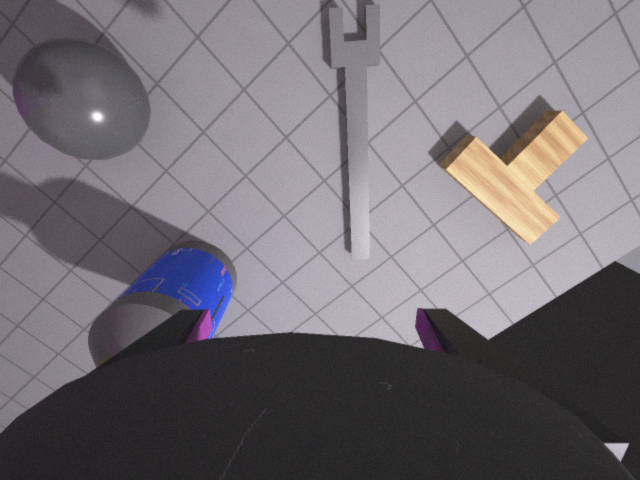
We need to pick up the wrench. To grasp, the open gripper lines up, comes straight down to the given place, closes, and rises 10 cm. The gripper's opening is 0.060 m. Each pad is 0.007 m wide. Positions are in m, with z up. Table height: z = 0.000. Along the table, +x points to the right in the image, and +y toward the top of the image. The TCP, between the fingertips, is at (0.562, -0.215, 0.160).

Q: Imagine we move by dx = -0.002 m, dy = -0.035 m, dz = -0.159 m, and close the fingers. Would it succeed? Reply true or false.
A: false

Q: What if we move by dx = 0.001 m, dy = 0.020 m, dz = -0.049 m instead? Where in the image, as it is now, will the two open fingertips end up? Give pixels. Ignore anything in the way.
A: (243, 206) and (391, 205)
